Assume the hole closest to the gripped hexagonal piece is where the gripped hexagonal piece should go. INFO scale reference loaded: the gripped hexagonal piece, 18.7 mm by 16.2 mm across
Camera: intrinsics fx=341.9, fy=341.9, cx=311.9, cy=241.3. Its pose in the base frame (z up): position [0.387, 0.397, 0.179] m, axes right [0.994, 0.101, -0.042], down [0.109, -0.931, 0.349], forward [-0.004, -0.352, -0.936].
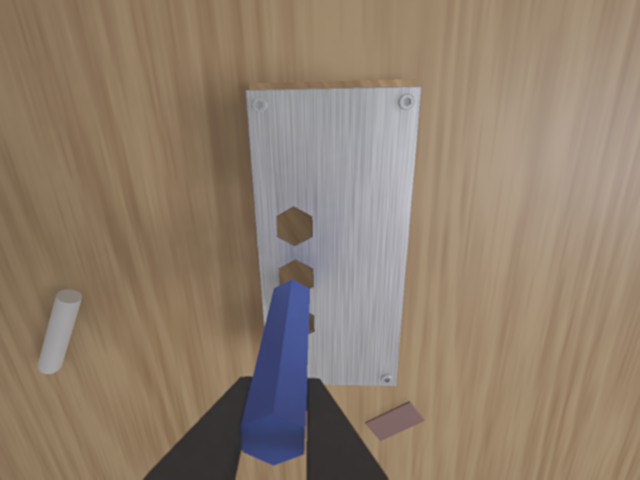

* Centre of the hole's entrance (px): [296, 277]
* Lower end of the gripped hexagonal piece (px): [291, 297]
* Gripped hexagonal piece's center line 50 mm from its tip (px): [281, 380]
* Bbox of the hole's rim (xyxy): [278, 260, 313, 294]
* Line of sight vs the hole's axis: 26.9 deg
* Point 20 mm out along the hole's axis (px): [292, 299]
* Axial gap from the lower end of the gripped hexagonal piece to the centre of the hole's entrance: 10.3 mm
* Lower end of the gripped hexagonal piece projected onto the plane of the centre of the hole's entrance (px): [293, 287]
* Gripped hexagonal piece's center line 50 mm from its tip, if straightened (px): [275, 379]
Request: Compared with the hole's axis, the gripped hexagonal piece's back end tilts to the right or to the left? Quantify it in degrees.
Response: Right, 1.9 deg
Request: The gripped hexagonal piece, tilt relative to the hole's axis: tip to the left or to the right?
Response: Left
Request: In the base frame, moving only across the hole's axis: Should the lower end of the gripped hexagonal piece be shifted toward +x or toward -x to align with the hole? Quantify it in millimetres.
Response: +x, 0.7 mm
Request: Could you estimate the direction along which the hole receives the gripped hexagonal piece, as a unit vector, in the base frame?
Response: [0.00, 0.00, -1.00]
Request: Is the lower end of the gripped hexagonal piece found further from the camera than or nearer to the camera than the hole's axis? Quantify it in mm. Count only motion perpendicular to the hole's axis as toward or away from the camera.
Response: Further, 5.0 mm
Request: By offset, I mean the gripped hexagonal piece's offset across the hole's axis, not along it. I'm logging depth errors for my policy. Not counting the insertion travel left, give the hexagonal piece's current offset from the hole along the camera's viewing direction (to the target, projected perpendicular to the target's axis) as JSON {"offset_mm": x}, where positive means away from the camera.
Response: {"offset_mm": 5.0}
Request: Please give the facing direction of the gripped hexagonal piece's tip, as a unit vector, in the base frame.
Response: [-0.03, 0.01, -1.00]
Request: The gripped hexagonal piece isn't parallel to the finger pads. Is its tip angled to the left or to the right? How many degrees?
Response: Right, 1.0 deg
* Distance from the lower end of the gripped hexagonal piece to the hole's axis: 5.1 mm
